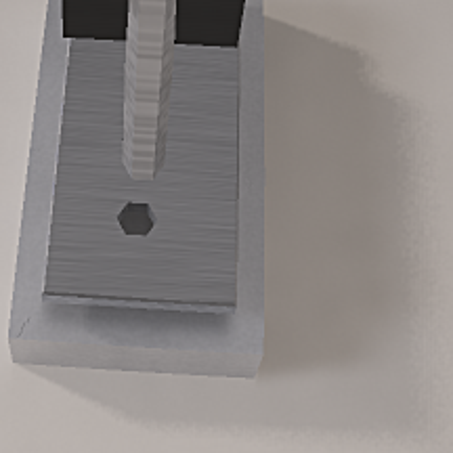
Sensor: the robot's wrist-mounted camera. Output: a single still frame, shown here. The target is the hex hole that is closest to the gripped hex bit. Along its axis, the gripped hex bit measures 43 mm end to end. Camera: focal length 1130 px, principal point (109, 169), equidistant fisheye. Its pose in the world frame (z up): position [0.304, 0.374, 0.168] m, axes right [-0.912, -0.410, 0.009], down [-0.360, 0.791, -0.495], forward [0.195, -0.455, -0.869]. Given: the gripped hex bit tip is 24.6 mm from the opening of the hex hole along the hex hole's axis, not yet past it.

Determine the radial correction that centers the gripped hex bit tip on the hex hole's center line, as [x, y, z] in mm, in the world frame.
[2.0, -4.4, 0.0]
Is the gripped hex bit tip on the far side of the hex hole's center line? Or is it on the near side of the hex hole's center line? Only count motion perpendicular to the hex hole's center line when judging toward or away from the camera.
near side
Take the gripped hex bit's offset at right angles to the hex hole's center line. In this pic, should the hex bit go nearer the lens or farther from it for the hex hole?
Farther
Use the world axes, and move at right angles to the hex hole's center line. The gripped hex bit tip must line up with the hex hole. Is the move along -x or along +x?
+x
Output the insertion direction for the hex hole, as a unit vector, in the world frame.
[0.00, 0.00, -1.00]
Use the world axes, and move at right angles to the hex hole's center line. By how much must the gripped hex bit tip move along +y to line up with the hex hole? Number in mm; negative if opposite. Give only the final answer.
-4.4
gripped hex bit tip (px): (143, 164)
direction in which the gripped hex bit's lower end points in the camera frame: [0.00, 0.50, 0.87]
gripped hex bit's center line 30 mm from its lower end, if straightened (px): (153, 23)
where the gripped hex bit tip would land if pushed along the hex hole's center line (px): (137, 248)
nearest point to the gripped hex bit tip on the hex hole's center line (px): (142, 132)
